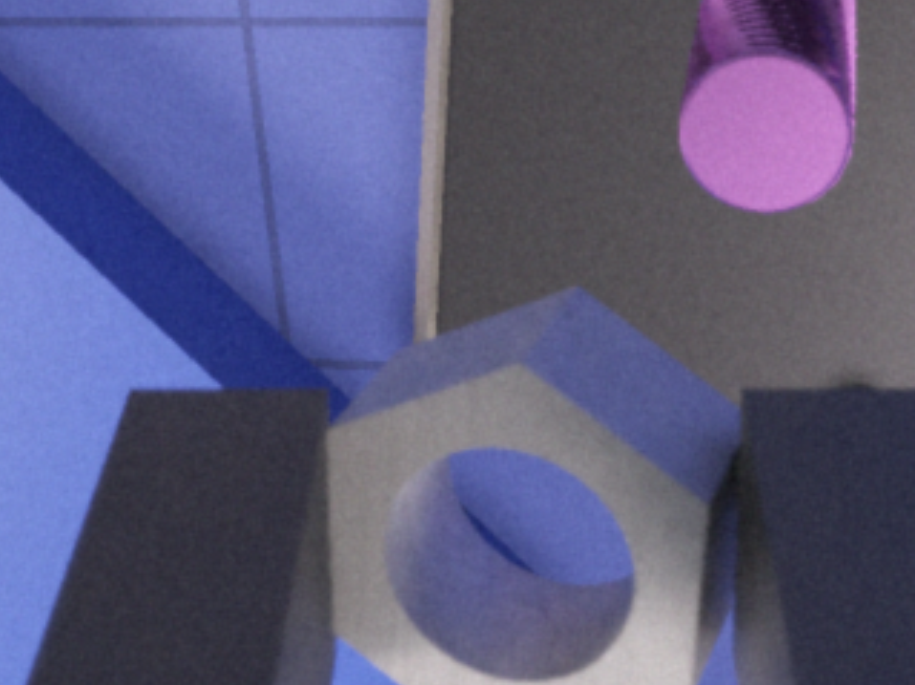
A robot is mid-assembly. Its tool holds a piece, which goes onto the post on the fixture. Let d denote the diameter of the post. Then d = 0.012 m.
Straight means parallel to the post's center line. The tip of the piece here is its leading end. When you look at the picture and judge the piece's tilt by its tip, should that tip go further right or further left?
The tip should go further left.
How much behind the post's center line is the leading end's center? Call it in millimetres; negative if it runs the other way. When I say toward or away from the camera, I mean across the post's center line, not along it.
6.2
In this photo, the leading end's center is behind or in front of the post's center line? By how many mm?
6.2 mm behind
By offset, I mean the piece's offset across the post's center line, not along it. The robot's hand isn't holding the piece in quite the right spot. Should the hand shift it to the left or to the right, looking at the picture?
It should shift it to the right.
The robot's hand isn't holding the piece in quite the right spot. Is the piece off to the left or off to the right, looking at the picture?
It's off to the left.
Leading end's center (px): (565, 475)
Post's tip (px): (765, 134)
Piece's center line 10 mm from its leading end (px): (508, 565)
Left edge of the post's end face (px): (679, 120)
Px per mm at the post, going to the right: 15.1
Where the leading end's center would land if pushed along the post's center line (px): (629, 199)
